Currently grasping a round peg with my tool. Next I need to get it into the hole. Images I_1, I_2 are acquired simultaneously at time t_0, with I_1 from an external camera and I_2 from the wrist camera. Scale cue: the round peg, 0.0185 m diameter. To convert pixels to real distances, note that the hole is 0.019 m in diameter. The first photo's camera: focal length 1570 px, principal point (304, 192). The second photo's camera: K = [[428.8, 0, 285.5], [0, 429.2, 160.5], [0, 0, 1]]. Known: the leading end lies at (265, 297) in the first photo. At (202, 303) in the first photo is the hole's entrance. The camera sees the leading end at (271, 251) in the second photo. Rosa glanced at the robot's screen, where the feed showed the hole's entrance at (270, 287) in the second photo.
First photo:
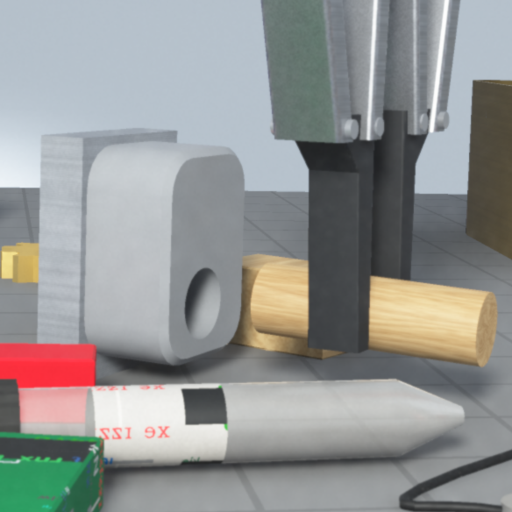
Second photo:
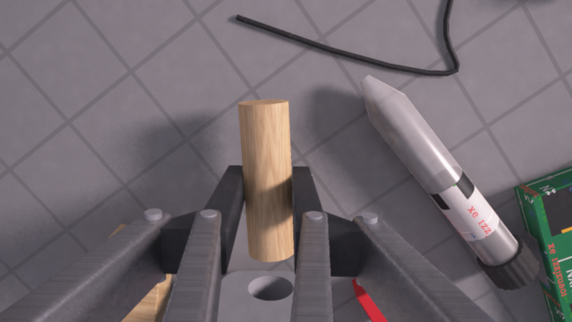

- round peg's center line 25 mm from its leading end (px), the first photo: (355, 310)
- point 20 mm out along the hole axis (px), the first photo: (270, 311)
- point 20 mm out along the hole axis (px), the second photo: (271, 244)
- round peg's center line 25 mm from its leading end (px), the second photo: (268, 191)
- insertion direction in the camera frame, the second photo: [-0.02, 0.96, 0.27]
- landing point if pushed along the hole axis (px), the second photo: (271, 292)
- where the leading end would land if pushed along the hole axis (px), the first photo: (202, 290)
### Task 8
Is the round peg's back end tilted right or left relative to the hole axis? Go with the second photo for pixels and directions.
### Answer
left
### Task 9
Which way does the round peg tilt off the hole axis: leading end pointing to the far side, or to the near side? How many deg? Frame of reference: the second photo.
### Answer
2° to the near side
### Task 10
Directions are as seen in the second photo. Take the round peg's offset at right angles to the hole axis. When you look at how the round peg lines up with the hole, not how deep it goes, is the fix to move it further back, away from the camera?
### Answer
Yes
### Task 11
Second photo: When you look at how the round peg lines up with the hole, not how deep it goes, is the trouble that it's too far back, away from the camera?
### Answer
No
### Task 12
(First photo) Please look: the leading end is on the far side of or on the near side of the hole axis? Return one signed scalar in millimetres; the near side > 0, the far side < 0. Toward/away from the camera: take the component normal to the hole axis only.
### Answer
1.1
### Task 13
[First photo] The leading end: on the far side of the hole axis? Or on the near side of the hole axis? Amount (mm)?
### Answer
1.1 mm to the near side
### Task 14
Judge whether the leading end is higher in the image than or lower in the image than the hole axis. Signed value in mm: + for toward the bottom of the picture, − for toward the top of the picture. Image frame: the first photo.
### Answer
-3.4
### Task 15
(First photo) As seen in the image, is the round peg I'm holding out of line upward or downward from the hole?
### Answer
upward
